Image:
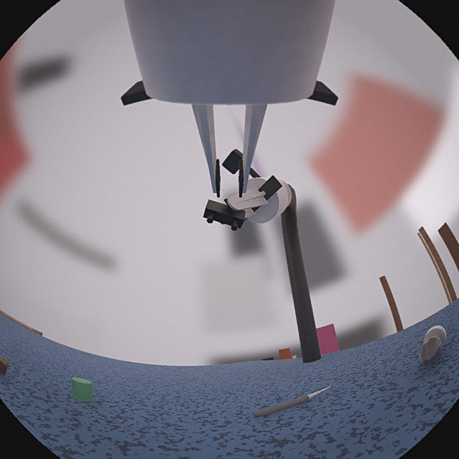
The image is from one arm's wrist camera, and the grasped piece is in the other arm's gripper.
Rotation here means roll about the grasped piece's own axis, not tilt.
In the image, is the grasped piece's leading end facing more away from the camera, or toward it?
Toward

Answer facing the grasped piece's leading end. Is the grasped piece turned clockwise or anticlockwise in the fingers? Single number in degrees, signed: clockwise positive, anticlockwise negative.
-18

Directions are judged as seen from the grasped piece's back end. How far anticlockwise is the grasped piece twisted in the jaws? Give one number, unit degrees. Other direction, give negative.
-18
